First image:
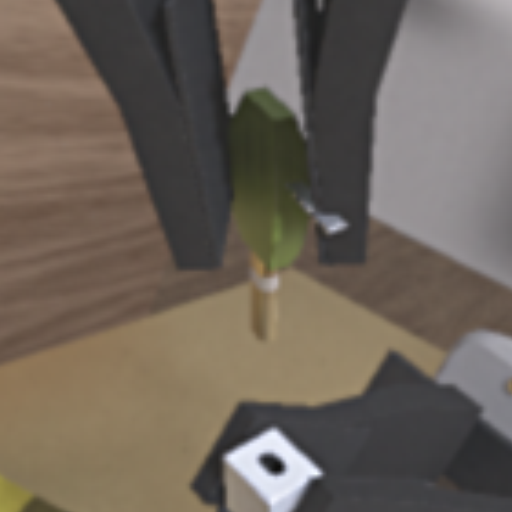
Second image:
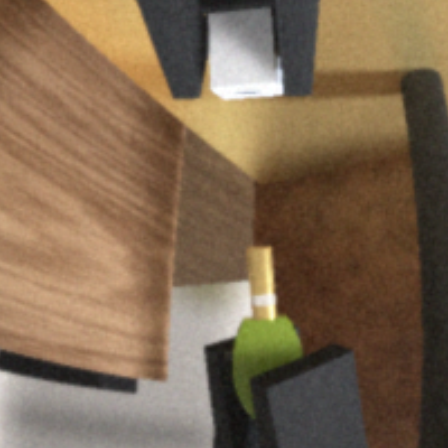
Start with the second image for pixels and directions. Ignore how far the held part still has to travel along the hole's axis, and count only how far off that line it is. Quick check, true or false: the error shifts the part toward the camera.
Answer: False
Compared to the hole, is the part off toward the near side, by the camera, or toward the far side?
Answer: Toward the far side, 1.5 mm.
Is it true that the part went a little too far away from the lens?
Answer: Yes
